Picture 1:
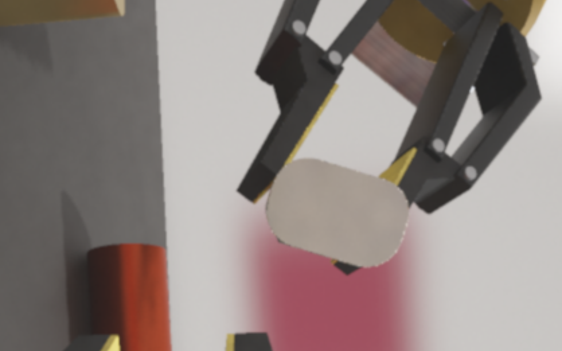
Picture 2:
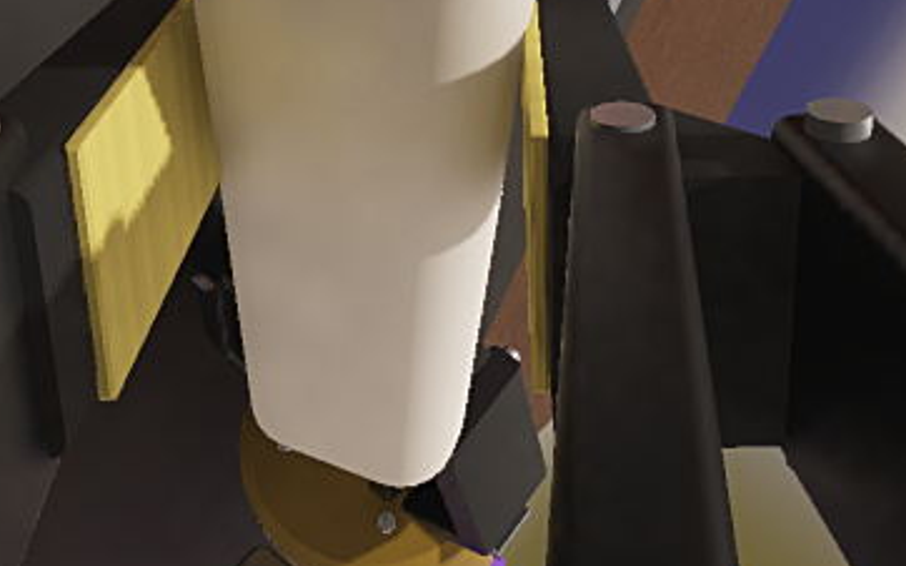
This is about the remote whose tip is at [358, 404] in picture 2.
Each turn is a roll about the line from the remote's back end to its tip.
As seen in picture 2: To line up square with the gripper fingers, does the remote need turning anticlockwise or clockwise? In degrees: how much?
20° anticlockwise
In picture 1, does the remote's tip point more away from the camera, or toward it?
toward
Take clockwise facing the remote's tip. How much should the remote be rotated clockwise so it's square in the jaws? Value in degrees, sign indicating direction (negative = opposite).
20
